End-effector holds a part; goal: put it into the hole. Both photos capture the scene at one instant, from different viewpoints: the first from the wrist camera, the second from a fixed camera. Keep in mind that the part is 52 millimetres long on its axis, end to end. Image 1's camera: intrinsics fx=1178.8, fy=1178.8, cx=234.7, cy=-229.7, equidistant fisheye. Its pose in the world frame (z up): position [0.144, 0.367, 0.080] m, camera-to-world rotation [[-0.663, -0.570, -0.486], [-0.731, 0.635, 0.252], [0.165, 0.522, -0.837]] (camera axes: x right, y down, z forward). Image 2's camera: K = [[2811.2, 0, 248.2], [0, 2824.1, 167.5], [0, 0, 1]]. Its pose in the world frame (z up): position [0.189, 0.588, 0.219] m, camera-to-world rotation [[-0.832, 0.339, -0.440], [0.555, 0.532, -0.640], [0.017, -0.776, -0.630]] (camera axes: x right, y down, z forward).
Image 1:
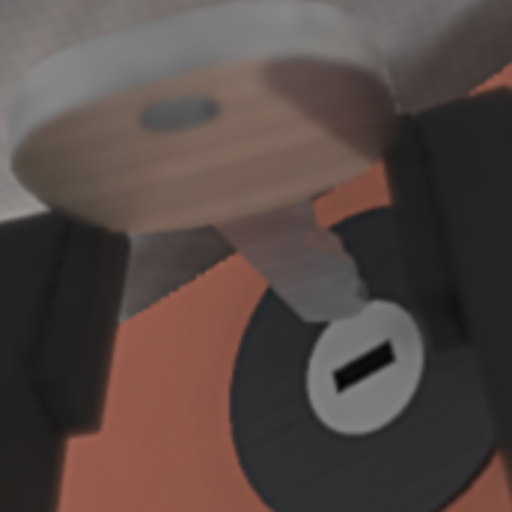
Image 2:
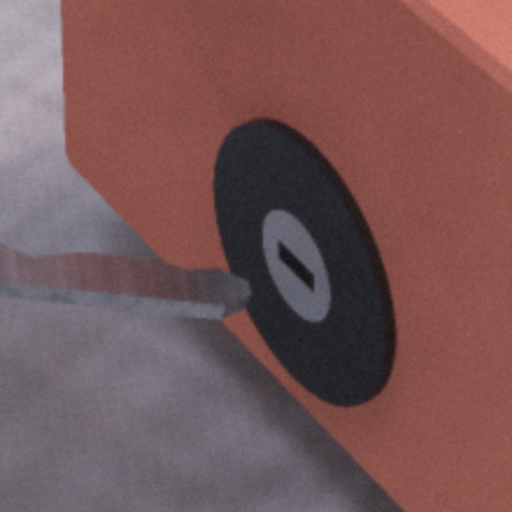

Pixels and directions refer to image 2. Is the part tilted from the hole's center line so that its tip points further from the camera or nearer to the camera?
nearer
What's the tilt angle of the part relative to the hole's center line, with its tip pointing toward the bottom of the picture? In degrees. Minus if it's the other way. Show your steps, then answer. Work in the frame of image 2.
Tip at (246, 294)
20 mm back along its center line: (56, 273)
If it were straight, that would be at (78, 367)
The difference has a component of 94.8 px toward the top of the picture
At about 10.11 px/mm, that's 94.8 / 10.11 = 9.4 mm
Its back end leans asin(9.4 / 20) = 28° that way, so its tip points toward the bottom of the picture
Answer: +28
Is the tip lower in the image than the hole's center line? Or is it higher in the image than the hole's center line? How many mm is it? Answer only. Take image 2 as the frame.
0.7 mm lower
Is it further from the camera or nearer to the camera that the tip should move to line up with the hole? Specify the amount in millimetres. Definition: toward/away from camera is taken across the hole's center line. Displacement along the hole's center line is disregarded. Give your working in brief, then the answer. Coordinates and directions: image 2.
Image 2: tip at (246, 294), hole at (296, 265)
Image 1: tip at (344, 307), hole at (363, 366)
Let g be the gap along the axis, d the offset away from image 2's camera, and s the offset downward in image 2
s ≈ 0.7 mm
In image 2 it looks 5.8 mm out along the axis: 0.9 g + 0.44 d = 5.8
In image 1 it looks -4.1 mm across the axis (down is positive): -1.0 d + 0.05 s = -4.1
Solving: g = 4.4 mm, d = 4.1 mm
Answer: 4.1 mm nearer
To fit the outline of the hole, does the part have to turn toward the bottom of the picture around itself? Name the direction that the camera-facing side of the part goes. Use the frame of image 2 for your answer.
no
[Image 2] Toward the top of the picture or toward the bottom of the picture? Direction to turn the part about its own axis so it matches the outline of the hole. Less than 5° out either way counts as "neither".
up
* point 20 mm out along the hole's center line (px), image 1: (203, 300)
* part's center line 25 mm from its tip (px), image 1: (279, 224)
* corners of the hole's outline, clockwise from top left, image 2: (278, 239), (314, 274), (314, 292), (277, 257)
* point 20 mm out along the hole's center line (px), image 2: (128, 338)
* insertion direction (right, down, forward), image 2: [0.83, -0.34, 0.44]
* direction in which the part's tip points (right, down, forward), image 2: [0.95, 0.12, 0.30]
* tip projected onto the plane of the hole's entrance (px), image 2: (282, 279)
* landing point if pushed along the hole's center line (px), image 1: (375, 321)
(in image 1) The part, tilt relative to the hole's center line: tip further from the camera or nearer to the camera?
further
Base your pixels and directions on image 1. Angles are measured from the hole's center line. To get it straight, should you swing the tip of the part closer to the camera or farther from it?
closer
